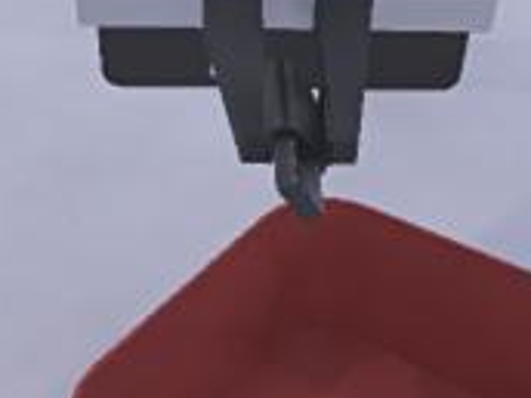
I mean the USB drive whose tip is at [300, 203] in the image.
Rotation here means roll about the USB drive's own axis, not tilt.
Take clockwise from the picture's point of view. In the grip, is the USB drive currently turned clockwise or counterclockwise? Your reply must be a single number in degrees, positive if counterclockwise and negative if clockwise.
30
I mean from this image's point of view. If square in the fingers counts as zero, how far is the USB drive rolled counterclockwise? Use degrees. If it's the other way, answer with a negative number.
30
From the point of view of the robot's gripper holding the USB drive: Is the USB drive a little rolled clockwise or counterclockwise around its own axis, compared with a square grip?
Clockwise
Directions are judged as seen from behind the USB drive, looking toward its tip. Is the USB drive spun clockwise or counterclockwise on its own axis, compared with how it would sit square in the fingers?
Clockwise
